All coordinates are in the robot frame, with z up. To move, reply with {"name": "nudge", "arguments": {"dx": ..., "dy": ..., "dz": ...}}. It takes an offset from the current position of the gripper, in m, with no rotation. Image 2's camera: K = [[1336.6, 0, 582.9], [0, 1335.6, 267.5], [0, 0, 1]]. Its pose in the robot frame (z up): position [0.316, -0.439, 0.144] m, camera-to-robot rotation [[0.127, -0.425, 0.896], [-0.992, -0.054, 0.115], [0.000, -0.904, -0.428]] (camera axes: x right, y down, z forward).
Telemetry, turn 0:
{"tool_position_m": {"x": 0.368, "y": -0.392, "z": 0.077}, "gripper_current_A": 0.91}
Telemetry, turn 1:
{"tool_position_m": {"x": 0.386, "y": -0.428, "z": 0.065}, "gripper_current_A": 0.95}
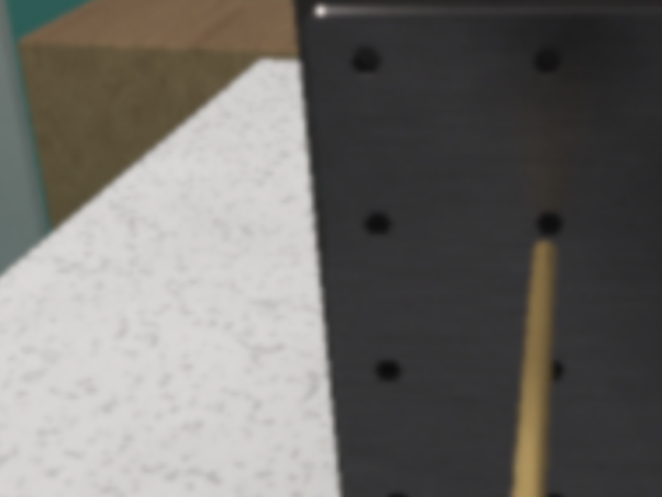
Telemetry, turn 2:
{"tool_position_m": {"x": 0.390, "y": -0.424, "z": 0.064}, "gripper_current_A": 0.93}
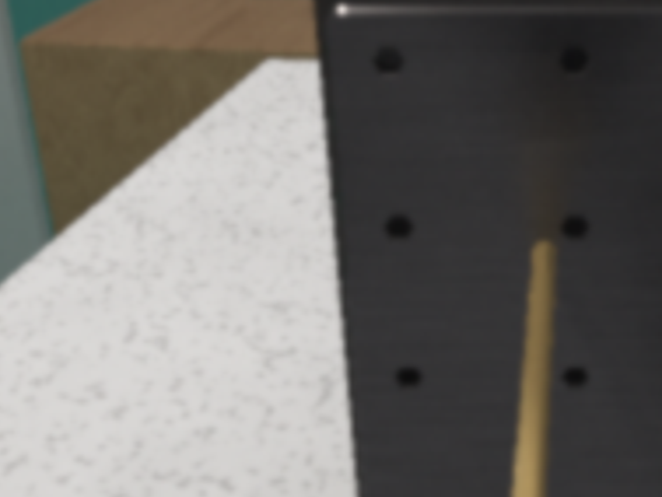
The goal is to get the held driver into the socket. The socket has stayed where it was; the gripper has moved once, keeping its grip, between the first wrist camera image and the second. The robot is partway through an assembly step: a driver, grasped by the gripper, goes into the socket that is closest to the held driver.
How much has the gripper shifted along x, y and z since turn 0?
{"x": 0.022, "y": -0.032, "z": -0.013}
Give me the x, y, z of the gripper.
{"x": 0.390, "y": -0.424, "z": 0.064}
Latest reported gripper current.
0.93 A
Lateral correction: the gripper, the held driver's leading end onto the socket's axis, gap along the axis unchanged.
{"name": "nudge", "arguments": {"dx": 0.001, "dy": -0.004, "dz": 0.003}}
